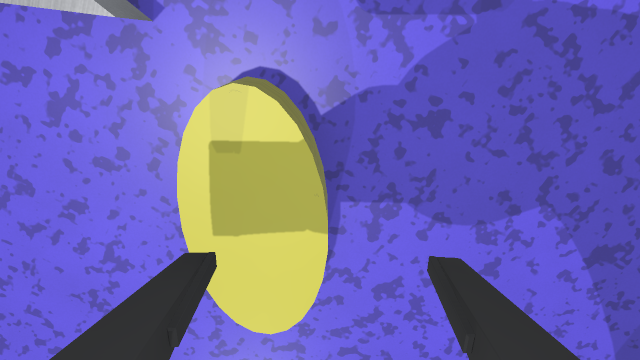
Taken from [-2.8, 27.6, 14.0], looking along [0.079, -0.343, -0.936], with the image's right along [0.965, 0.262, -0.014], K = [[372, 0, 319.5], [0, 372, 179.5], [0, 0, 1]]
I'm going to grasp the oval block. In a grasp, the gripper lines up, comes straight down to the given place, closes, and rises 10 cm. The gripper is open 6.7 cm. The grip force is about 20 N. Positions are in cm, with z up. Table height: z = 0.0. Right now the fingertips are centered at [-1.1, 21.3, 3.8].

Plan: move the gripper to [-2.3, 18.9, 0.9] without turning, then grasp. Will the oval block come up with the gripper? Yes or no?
Yes
